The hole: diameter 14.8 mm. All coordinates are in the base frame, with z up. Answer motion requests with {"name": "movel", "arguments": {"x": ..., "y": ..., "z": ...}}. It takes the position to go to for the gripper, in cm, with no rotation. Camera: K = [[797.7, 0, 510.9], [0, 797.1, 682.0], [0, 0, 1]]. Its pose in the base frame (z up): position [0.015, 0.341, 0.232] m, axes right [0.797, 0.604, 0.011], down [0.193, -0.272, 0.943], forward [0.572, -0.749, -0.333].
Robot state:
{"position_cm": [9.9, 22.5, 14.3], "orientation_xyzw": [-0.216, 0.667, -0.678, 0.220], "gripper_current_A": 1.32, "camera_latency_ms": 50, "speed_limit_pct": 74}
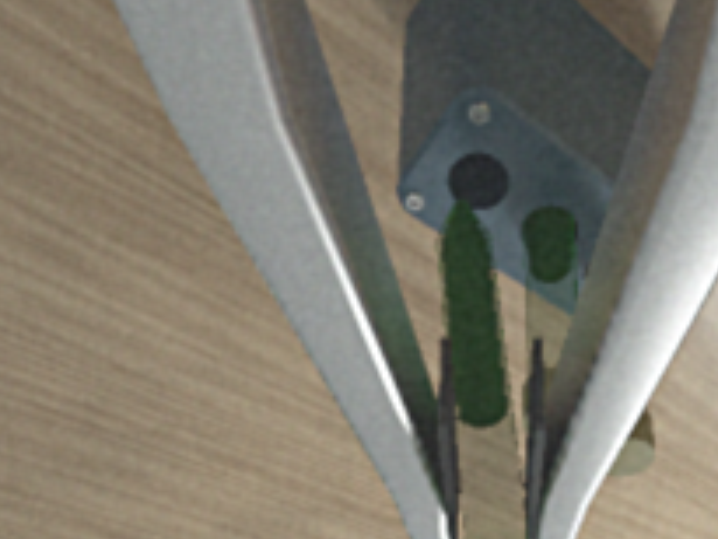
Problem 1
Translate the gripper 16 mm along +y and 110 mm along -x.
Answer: {"name": "movel", "arguments": {"x": -1.1, "y": 24.1, "z": 14.3}}

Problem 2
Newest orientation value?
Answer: [-0.216, 0.667, -0.678, 0.220]

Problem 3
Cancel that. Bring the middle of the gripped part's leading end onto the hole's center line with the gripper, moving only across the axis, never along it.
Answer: {"name": "movel", "arguments": {"x": 10.3, "y": 22.7, "z": 14.3}}
